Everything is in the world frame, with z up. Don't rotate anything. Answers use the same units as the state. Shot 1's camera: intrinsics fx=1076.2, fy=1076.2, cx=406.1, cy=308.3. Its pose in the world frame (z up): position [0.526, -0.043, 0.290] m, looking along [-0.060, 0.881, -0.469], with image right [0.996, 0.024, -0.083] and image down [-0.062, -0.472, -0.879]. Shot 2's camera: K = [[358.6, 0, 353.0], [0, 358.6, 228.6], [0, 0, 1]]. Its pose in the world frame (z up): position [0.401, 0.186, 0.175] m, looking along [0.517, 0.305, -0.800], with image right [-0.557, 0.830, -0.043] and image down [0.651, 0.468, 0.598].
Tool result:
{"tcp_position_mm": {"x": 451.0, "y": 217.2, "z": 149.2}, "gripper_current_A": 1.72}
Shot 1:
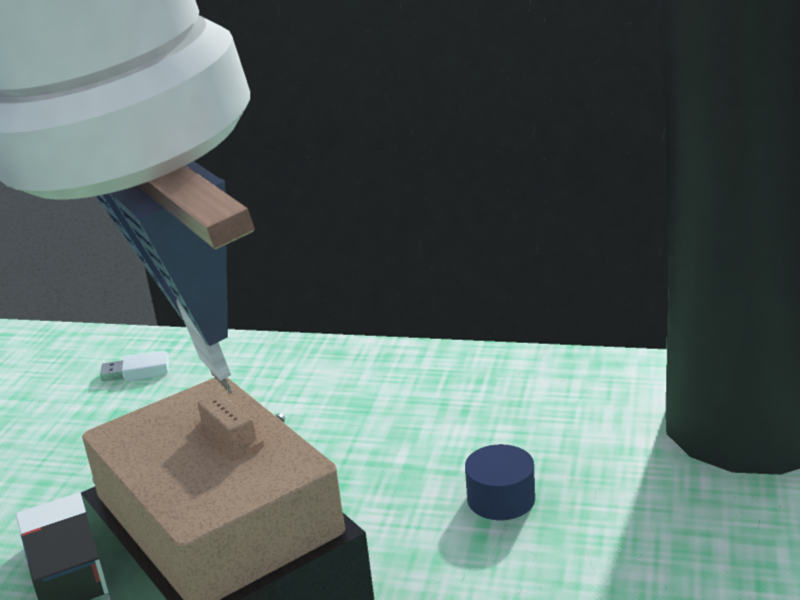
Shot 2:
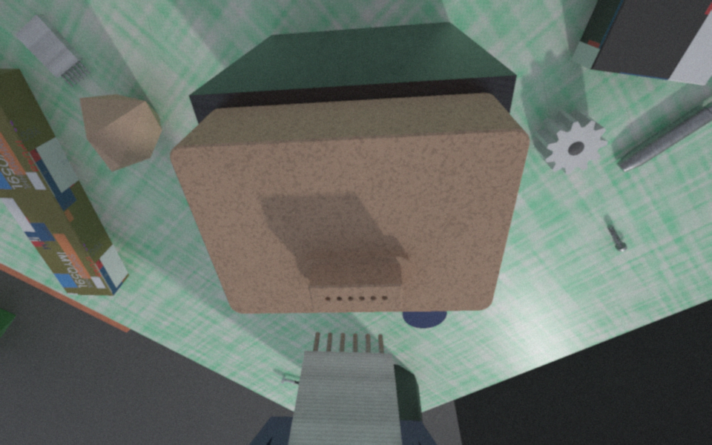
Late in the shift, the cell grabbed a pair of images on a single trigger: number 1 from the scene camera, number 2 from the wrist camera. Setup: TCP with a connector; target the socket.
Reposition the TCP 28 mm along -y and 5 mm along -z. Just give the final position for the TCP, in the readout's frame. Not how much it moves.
{"x": 451.0, "y": 189.2, "z": 144.2}
